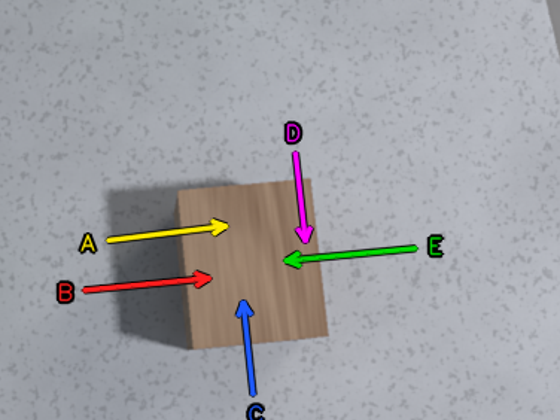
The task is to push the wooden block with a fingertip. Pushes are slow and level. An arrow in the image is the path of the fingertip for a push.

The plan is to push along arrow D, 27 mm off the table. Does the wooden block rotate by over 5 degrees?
Yes
